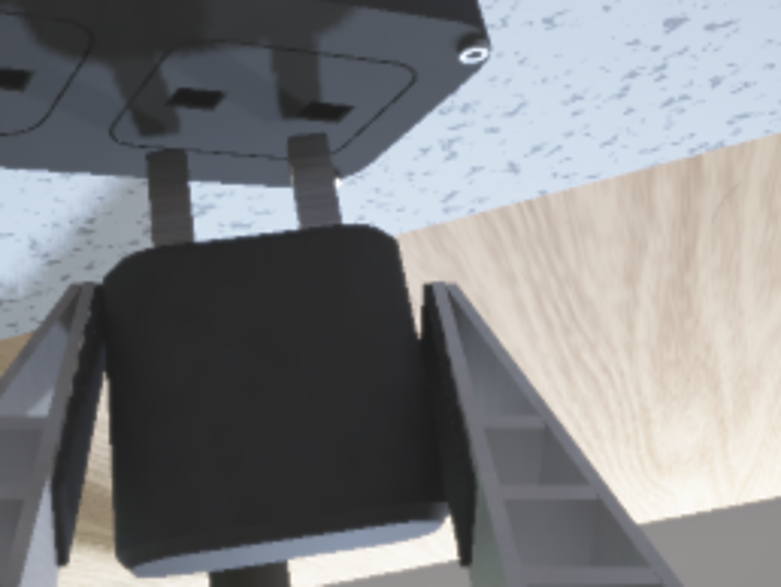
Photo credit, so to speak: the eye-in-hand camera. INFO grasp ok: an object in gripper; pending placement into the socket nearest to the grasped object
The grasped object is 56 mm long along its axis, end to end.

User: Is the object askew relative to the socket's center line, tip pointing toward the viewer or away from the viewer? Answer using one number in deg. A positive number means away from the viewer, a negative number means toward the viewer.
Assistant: 0

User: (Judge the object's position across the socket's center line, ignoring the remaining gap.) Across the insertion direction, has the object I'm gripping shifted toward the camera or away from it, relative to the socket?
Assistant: It has shifted away from the camera.

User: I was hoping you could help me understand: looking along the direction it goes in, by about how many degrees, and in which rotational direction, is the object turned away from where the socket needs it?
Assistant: 25° counterclockwise
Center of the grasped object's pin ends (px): (236, 146)
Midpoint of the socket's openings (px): (262, 106)
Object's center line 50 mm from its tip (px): (281, 495)
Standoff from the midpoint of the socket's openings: 2.2 mm
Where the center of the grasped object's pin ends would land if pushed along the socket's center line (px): (234, 133)
